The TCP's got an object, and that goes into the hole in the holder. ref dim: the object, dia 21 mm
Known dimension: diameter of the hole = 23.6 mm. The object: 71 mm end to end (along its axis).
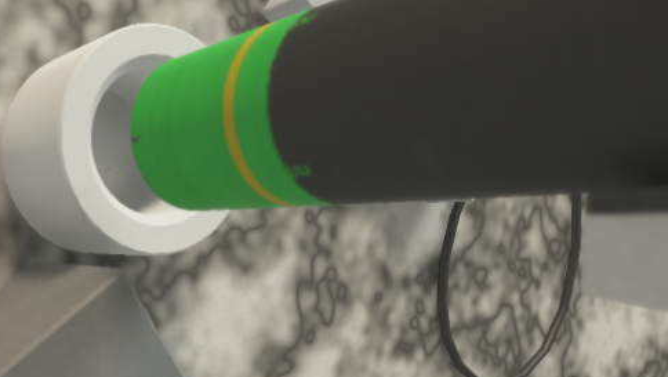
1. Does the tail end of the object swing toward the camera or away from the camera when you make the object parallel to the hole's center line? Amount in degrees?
0.0°
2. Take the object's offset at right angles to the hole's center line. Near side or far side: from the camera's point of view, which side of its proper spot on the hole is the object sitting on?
Near side
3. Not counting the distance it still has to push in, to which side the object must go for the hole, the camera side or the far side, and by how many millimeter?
To the far side, 5.6 mm.
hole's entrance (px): (160, 140)
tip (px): (192, 134)
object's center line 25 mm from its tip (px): (348, 103)
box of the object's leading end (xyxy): [128, 56, 251, 211]
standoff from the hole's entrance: 14.7 mm
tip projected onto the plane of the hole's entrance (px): (131, 146)
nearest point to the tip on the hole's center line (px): (224, 127)
